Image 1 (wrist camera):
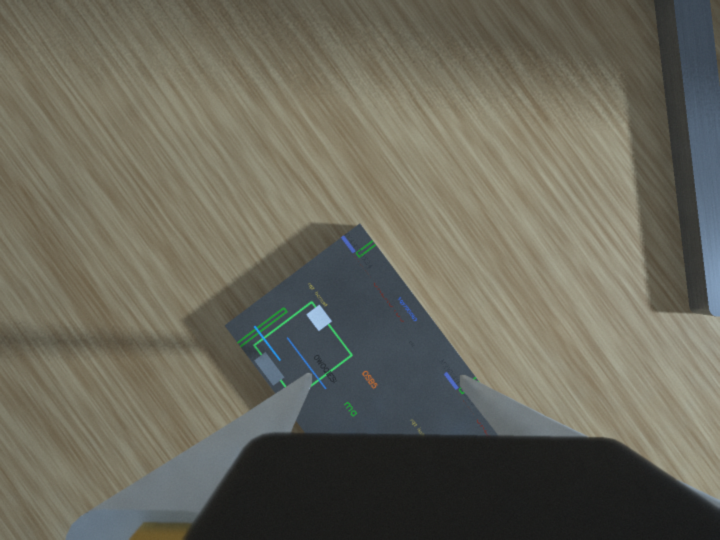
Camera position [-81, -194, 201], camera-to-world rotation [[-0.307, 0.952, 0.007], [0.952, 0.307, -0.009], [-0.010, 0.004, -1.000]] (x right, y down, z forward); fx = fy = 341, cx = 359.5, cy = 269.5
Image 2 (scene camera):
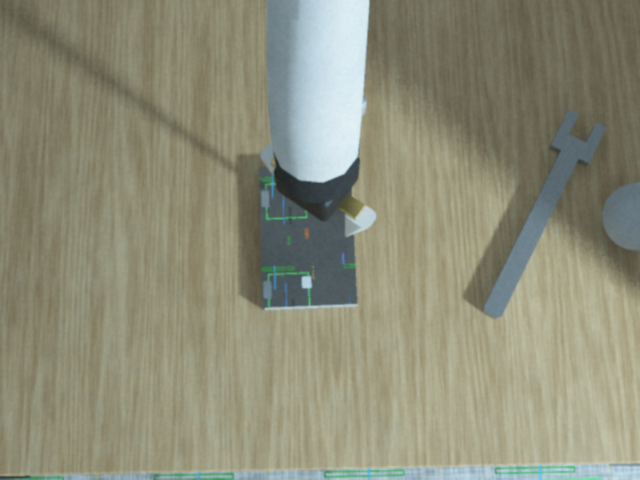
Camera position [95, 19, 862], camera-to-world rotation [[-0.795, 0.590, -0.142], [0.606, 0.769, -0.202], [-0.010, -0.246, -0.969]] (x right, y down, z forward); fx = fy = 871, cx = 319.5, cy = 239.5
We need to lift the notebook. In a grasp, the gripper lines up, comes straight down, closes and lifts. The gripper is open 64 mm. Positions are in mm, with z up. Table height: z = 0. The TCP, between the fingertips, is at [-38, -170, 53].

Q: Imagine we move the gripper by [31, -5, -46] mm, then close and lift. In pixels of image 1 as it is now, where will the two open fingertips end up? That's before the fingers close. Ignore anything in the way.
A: [298, 401] and [411, 402]

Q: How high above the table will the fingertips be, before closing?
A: 8 mm

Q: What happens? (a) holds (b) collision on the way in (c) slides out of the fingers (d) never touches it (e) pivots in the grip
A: b

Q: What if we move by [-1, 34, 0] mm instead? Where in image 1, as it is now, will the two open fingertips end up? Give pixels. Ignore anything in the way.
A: [387, 401] and [535, 403]

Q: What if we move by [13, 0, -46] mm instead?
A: [317, 374] and [430, 375]

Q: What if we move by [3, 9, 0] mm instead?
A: [329, 392] and [477, 394]

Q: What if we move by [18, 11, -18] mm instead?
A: [327, 409] and [459, 411]

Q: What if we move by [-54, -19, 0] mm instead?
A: [307, 246] and [455, 247]

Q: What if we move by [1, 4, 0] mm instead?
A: [319, 384] and [467, 385]

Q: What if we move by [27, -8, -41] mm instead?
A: [294, 396] and [410, 398]
